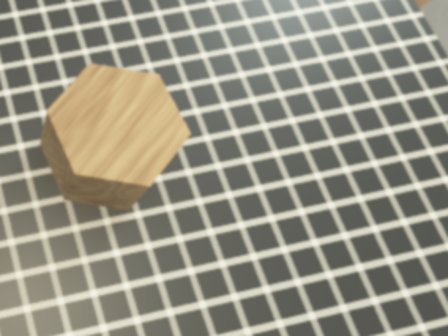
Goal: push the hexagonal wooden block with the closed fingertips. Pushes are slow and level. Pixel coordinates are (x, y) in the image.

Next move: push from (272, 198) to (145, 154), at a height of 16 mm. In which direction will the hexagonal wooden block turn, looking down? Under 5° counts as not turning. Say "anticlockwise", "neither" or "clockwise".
neither

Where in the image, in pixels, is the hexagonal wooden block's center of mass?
(109, 139)
